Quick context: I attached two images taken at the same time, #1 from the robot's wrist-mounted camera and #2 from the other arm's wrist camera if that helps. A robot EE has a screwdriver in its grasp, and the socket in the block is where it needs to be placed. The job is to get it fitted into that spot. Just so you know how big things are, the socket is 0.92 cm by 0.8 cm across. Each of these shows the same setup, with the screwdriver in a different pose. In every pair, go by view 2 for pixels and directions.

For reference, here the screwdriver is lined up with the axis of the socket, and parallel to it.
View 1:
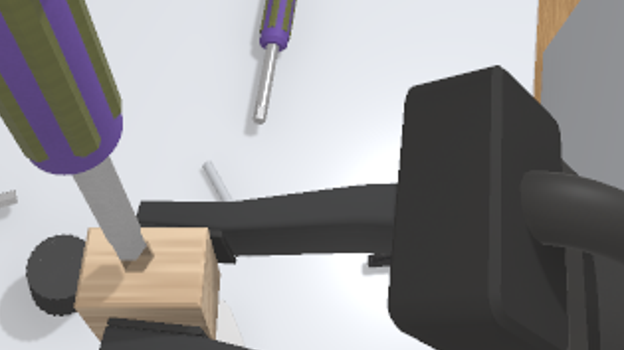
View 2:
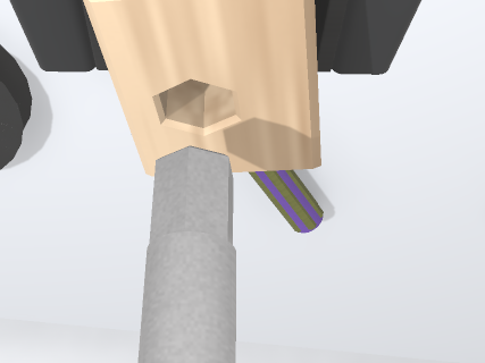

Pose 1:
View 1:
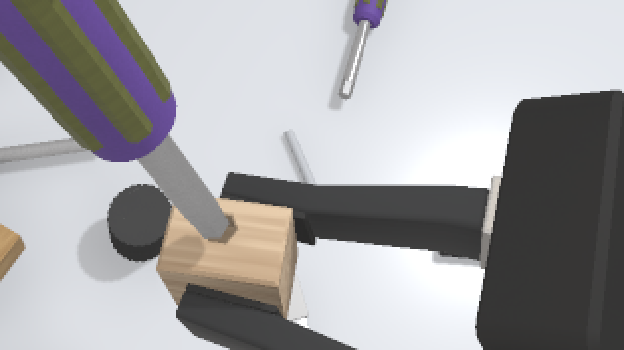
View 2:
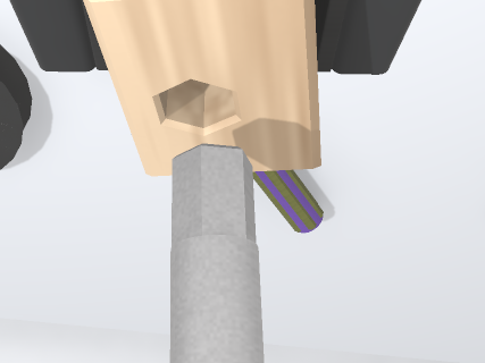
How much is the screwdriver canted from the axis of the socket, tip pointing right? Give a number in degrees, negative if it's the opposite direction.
-3

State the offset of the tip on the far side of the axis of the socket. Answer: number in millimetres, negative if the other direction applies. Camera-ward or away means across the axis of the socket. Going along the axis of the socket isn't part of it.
0
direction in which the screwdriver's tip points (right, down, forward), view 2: [-0.01, -0.87, 0.49]

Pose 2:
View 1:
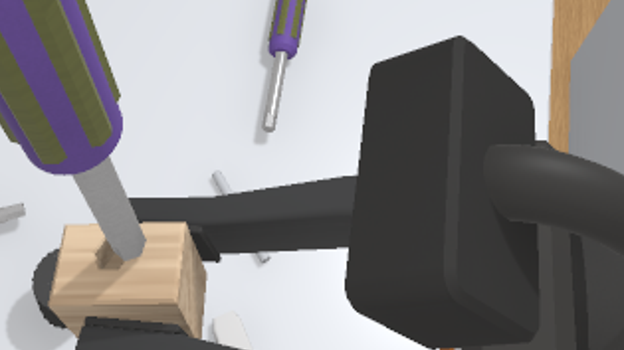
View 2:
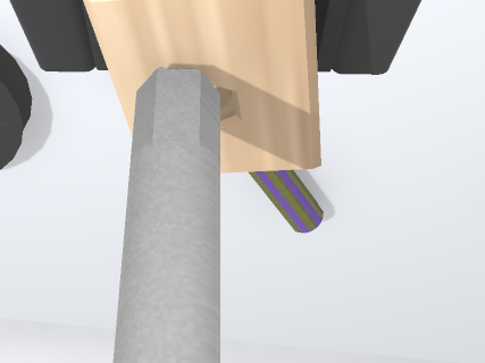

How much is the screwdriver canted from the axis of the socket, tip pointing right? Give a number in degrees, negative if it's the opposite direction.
-1

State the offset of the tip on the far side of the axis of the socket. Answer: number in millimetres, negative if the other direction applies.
-5
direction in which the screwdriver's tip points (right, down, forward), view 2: [0.01, -0.76, 0.65]

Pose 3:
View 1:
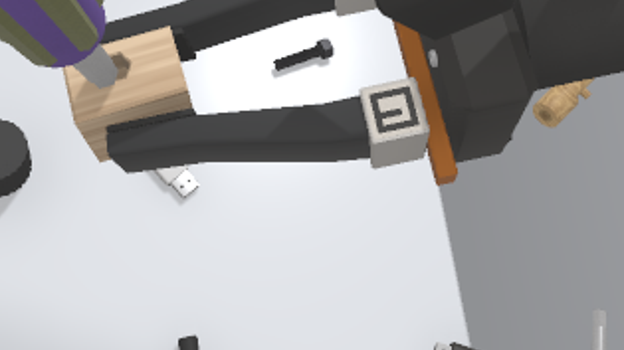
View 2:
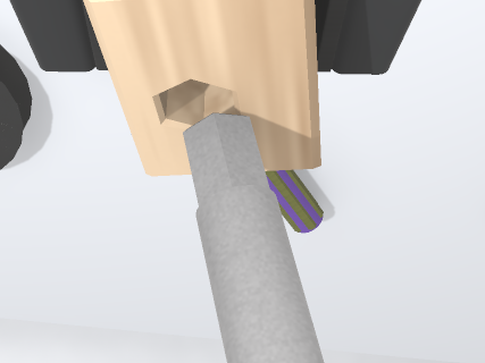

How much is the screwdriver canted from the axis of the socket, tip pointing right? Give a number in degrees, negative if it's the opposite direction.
-13

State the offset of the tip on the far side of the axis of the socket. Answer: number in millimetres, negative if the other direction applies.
3
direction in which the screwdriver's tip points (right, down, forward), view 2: [-0.19, -0.77, 0.61]

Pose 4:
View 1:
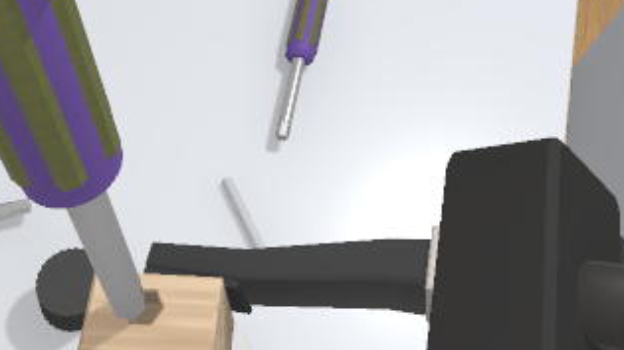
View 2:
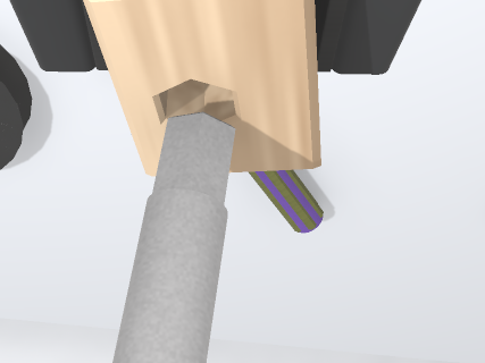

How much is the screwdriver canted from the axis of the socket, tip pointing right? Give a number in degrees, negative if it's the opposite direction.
7

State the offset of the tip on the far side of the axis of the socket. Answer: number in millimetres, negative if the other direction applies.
3
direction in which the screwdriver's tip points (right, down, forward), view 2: [0.15, -0.81, 0.57]
